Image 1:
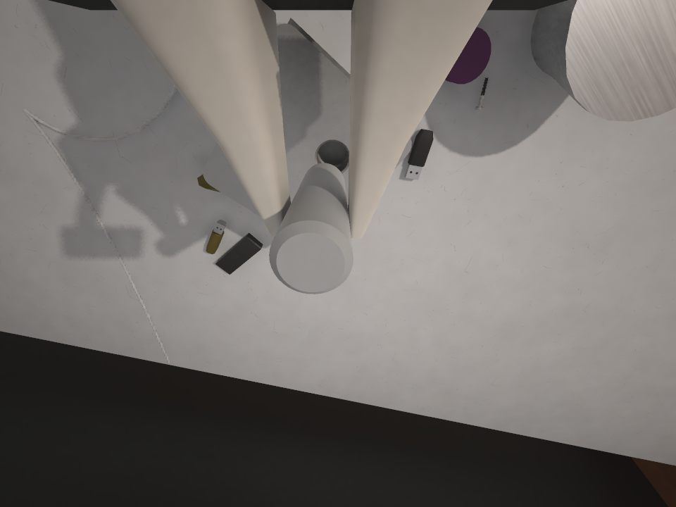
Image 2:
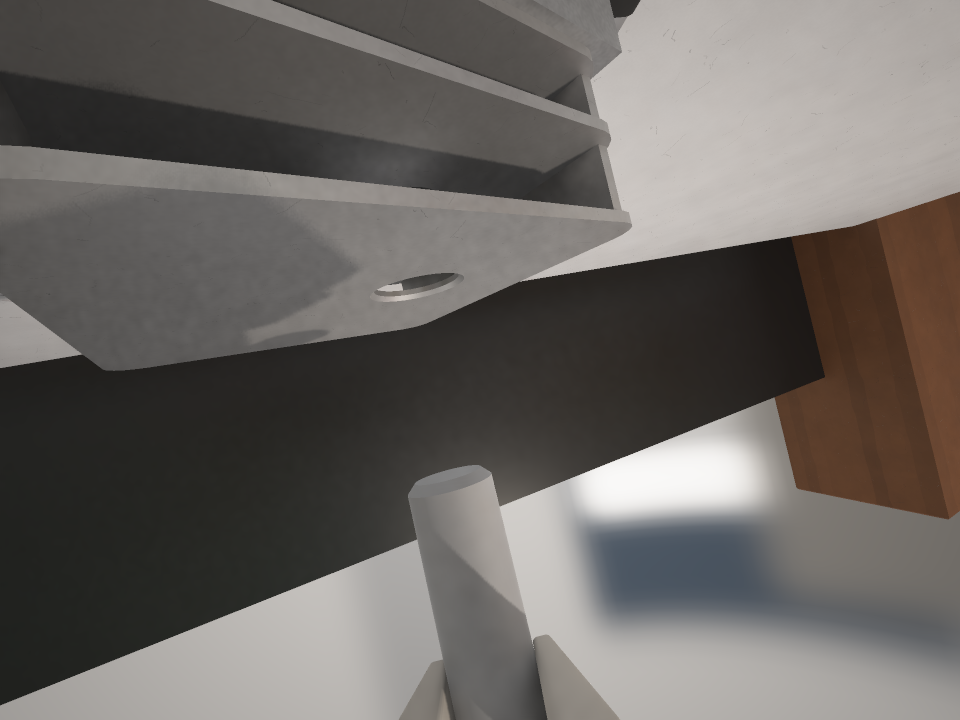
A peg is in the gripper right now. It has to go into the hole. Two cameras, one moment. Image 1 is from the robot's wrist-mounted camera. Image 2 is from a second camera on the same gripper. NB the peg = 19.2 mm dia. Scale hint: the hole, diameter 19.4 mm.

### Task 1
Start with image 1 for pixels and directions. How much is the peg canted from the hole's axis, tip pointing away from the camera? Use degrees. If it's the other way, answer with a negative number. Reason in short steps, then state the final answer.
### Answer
Tip at (324, 183)
50 mm back along its center line: (317, 222)
If it were straight, that would be at (317, 238)
The difference has a component of 16.0 px nearer to the camera
At about 2.8 px/mm, that's 16.0 / 2.8 = 5.7 mm
Its tail end leans asin(5.7 / 50) = 7° that way, so its tip points further from the camera
=> 7
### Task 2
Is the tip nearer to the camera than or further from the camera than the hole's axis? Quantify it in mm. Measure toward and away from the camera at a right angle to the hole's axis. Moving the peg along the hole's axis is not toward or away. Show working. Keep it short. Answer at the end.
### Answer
Image 1: tip at (324, 183), hole at (332, 158)
Image 2: tip at (448, 474), hole at (418, 288)
Let g be the gap along the axis, d the offset away from image 1's camera, and s the offset to the right in image 1
s ≈ -3.2 mm
In image 1 it looks 11.2 mm out along the axis: 0.26 g + 0.97 d + 0.03 s = 11.2
In image 2 it looks 41.5 mm out along the axis: 0.98 g + 0.21 d = 41.5
Solving: g = 42.3 mm, d = 0.3 mm
=> Further, 0.3 mm
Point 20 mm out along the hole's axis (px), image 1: (332, 168)
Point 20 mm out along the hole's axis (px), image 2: (438, 374)
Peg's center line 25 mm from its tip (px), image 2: (474, 589)
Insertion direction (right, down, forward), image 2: [-0.23, -0.97, 0.00]
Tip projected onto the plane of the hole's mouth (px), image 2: (404, 291)
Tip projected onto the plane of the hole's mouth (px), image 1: (327, 158)
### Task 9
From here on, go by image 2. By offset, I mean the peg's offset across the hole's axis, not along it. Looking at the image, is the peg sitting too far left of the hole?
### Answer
Yes
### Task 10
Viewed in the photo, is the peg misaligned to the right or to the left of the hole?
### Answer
Left
